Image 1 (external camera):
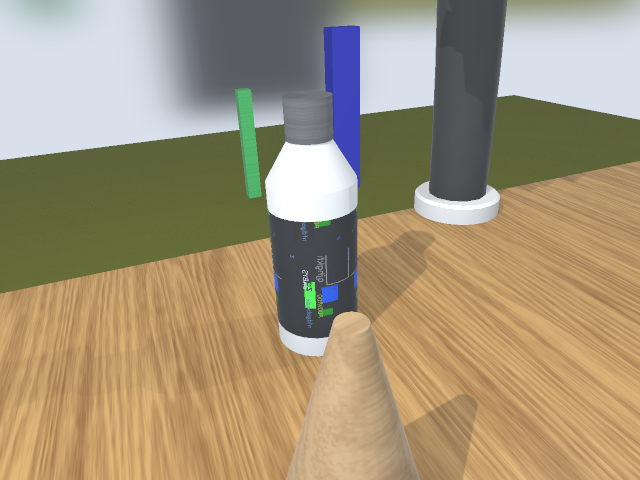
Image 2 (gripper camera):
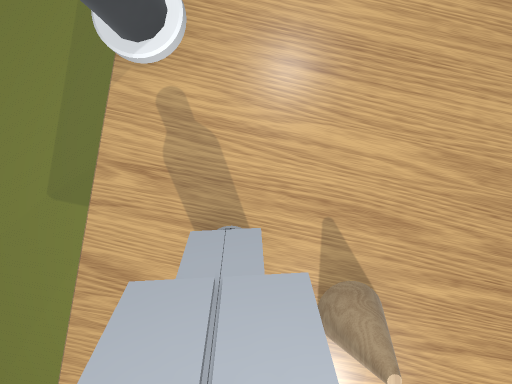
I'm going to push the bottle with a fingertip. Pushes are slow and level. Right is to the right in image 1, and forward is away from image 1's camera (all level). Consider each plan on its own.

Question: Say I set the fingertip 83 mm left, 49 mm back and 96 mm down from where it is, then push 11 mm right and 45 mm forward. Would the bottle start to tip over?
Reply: Yes.

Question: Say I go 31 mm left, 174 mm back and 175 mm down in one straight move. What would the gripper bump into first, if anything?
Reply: The wooden cone

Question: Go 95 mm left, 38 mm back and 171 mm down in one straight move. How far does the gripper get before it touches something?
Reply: About 97 mm

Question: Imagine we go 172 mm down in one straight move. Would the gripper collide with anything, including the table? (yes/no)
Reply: no

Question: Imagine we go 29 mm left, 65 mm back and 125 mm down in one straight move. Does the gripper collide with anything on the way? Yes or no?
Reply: No
